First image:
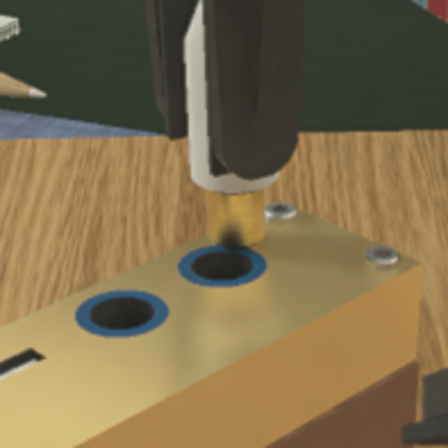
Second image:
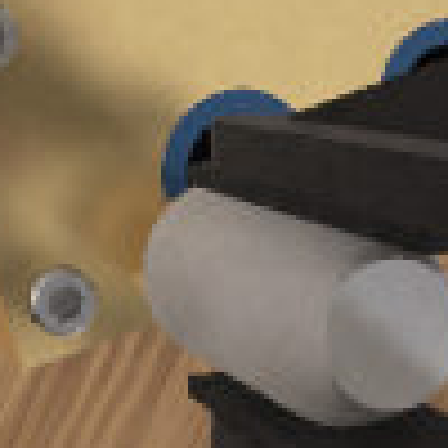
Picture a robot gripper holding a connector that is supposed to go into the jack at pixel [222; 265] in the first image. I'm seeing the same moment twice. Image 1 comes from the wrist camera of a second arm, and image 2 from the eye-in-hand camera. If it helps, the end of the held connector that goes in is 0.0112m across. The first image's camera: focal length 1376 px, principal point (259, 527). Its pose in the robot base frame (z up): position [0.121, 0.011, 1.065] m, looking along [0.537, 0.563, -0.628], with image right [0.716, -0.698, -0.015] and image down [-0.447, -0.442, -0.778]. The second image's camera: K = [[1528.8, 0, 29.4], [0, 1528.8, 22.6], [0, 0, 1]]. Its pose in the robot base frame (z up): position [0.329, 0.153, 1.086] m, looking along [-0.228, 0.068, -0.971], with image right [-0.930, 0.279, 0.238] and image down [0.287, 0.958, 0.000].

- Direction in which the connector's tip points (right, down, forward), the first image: [0.01, 0.77, 0.64]
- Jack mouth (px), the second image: (241, 171)

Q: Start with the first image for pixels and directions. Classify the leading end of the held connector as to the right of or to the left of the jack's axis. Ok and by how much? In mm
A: Right, 2.9 mm

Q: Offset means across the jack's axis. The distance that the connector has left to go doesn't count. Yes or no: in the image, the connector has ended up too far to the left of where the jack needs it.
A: No
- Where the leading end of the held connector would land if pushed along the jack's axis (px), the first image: (236, 241)
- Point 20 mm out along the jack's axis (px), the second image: (325, 193)
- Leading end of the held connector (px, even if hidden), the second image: (178, 248)
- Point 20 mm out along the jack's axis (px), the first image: (218, 166)
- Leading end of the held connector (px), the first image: (236, 240)
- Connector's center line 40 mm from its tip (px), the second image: (356, 319)
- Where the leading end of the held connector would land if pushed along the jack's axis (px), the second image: (177, 248)

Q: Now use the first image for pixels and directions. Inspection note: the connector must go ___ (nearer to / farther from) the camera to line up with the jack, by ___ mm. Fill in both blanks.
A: Nearer to, 9.7 mm

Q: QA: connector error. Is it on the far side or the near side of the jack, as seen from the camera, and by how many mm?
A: Far side, 9.7 mm
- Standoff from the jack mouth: 0.2 mm
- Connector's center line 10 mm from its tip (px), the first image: (235, 193)

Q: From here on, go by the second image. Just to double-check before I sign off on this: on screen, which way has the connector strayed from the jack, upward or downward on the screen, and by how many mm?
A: Downward, 9.3 mm

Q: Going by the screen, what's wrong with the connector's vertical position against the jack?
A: It's low
